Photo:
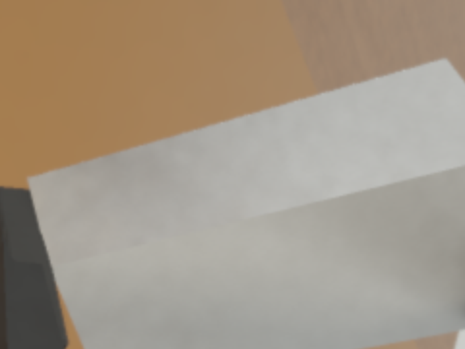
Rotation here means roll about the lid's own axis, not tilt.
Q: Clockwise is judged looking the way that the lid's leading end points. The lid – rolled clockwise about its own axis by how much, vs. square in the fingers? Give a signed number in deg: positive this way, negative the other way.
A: -30
